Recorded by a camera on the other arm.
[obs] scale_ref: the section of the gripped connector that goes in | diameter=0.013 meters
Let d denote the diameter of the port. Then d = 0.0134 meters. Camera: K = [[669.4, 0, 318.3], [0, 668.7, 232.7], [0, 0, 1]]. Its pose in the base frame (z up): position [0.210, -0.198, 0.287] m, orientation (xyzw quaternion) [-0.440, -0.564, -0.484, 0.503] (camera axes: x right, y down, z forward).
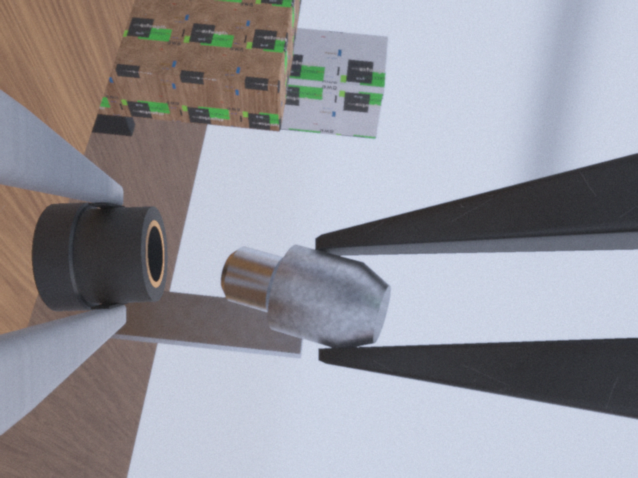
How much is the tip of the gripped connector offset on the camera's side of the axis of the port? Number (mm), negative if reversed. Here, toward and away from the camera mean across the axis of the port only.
3.6
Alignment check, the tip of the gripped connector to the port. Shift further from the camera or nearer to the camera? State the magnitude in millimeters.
3.6 mm further
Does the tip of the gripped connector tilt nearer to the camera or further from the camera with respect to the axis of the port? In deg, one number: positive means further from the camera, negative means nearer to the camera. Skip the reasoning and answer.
13
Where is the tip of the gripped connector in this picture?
x=229, y=271
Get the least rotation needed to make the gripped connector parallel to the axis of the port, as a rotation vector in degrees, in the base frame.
[-11, -18, -2]
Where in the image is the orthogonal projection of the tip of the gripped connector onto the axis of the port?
x=231, y=251
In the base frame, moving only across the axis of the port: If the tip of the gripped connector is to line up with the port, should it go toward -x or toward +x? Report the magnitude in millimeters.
5.0 mm -x
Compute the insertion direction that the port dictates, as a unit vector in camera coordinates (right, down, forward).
[-1.00, 0.04, 0.03]
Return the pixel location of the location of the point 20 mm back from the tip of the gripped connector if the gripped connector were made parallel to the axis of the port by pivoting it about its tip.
x=316, y=268
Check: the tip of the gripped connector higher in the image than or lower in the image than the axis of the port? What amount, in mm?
4.7 mm lower
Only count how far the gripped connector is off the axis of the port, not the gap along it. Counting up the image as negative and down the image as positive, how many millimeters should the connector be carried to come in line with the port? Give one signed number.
-4.7 mm
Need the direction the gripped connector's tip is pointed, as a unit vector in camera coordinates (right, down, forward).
[-0.94, -0.24, 0.26]
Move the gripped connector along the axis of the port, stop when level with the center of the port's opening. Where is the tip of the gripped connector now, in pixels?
x=151, y=274
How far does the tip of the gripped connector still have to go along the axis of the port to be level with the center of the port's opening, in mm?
18.1 mm
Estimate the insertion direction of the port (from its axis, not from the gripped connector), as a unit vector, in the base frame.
[0.14, 0.03, -0.99]
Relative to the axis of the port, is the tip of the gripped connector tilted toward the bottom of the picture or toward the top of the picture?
Up
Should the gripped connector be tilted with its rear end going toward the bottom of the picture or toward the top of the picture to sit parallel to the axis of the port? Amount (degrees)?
16° up
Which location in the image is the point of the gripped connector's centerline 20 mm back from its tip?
x=310, y=294
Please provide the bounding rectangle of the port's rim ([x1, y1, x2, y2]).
[147, 225, 162, 282]
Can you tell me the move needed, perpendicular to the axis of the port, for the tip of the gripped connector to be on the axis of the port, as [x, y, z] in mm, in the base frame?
[-5.0, 3.0, -0.6]
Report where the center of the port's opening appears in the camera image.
x=155, y=253
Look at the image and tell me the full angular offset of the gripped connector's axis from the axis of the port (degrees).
21
